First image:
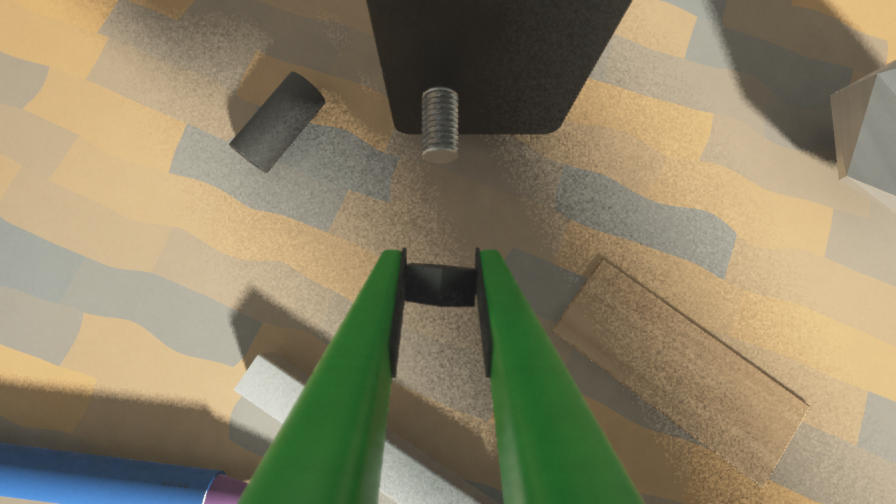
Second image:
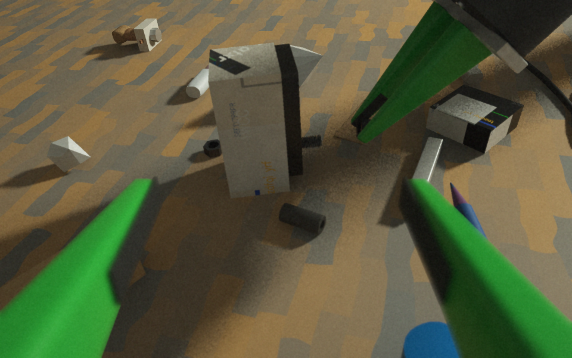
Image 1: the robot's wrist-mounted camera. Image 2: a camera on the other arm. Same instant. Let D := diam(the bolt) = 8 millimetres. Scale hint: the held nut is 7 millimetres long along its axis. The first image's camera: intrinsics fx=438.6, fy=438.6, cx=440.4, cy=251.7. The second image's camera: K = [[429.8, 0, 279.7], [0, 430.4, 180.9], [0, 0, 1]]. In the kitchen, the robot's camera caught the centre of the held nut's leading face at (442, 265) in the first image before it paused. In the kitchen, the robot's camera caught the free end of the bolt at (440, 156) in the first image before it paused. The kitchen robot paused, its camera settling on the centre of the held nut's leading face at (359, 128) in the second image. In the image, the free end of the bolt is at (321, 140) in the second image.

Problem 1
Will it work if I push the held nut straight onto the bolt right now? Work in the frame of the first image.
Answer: No. Swing the held nut's back end 4.8° right and 10.8° closer to the camera, pivoting on its leading end. Shift the held nut 5.3 mm farther from the camera. Then guide it straight on.

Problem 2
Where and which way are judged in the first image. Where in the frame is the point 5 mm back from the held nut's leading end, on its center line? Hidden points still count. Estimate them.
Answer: (440, 292)

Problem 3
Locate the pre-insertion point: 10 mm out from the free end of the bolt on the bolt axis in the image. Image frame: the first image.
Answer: (440, 202)

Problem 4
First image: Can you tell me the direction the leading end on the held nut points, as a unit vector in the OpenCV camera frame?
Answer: [0.08, -1.00, 0.00]

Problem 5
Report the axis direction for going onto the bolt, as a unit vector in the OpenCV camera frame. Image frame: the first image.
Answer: [0.00, -0.98, 0.19]

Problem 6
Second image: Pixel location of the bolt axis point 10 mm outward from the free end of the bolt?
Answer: (337, 138)

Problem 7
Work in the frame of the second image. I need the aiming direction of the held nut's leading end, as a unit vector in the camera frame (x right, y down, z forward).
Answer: [-0.99, -0.08, -0.09]

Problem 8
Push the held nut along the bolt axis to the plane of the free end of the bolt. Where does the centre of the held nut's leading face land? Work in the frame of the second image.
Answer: (321, 133)

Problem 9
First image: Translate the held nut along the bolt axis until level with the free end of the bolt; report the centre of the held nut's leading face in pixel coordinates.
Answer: (442, 146)

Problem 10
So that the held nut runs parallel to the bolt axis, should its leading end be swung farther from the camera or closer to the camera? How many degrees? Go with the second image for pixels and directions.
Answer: farther, 2.2°

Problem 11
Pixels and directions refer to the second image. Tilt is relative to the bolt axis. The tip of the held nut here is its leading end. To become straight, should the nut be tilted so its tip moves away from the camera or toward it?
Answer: It should be tilted so its tip moves away from the camera.
